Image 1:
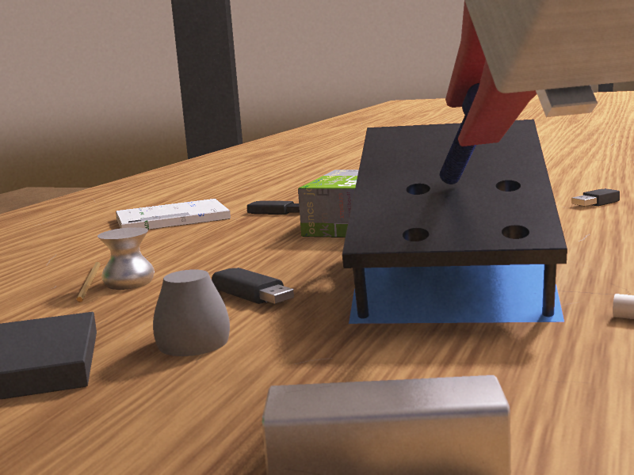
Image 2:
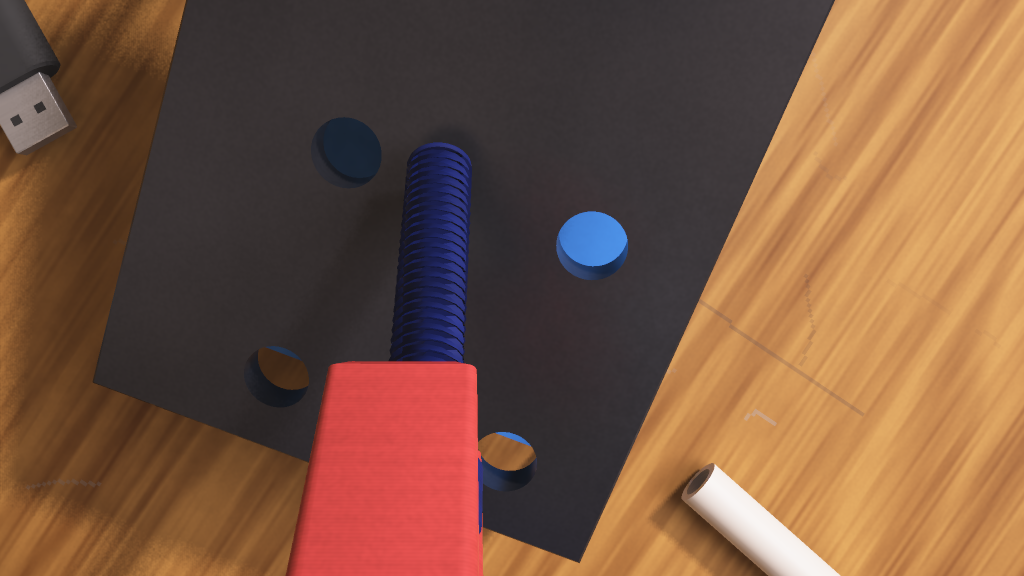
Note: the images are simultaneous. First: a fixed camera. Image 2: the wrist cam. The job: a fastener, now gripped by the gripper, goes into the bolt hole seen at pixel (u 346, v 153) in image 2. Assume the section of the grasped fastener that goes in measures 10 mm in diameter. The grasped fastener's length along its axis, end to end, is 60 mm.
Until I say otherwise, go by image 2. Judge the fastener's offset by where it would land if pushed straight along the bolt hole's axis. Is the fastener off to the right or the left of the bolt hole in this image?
The right
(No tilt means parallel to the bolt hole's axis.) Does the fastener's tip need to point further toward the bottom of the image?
Yes
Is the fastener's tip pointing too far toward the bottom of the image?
No
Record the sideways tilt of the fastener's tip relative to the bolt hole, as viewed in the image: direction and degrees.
Left, 4°
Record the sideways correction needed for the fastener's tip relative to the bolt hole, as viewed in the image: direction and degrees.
Right, 4°
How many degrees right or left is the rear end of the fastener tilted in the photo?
4° right.
